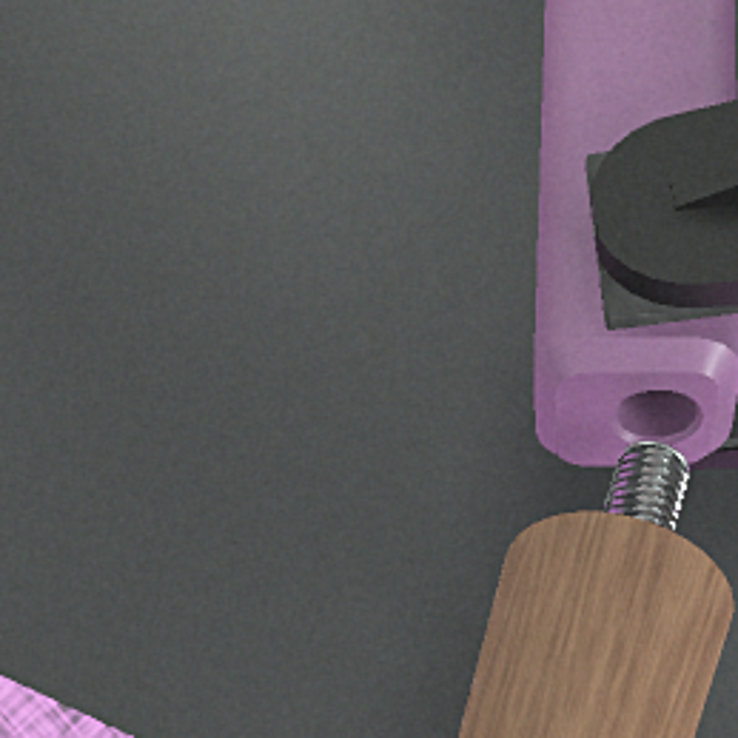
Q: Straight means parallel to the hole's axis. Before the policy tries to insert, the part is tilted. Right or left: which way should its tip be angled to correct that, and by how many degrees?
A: Left, 13 degrees
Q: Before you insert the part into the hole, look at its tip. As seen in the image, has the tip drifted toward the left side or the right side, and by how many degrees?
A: The right side, 13 degrees
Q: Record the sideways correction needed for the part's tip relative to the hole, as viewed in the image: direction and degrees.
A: Left, 13°
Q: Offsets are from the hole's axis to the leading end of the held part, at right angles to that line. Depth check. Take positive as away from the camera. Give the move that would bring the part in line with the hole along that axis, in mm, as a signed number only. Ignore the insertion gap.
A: -1
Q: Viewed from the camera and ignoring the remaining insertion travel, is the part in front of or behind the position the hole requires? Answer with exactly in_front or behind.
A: behind
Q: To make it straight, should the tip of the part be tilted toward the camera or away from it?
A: The tip should be tilted 8° toward the camera.
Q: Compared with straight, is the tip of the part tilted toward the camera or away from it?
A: The tip is tilted 8° away from the camera.
